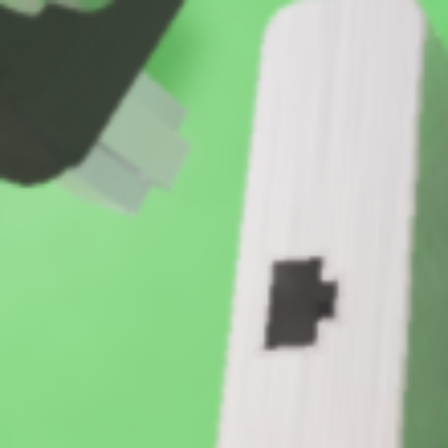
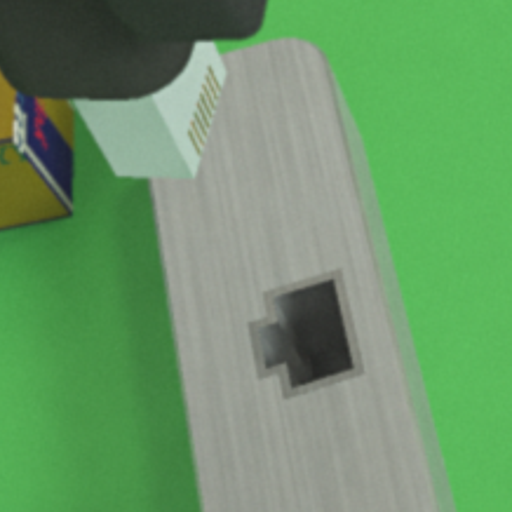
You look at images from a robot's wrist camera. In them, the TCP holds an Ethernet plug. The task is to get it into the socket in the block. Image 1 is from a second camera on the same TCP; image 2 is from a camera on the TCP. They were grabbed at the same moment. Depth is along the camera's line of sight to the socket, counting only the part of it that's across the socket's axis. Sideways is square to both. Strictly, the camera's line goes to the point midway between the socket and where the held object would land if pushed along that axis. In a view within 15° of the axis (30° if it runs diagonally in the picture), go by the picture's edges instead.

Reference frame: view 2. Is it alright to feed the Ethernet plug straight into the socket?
No. Tilt the Ethernet plug's rear end 3° to the left, pivoting on its tip. Twist it 21° anticlockwise, as seen from its rear end. Move the Ethernet plug 1.2 mm to the right. Then slide it straight in.
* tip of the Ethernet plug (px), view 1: [136, 155]
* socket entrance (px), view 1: [293, 302]
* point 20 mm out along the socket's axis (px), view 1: [223, 241]
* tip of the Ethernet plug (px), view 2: [174, 124]
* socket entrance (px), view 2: [313, 332]
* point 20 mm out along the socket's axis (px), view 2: [260, 243]
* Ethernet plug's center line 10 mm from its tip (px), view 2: [137, 52]
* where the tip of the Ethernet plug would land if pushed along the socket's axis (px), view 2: [302, 336]
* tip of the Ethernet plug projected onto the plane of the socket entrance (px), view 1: [303, 302]

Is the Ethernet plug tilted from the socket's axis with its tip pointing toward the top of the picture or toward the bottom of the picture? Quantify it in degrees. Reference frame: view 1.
3° up

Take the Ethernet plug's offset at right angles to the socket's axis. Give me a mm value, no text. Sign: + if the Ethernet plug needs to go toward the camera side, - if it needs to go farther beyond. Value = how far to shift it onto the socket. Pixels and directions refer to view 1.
-0.9

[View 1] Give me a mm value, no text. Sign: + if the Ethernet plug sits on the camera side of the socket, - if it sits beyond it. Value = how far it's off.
0.9
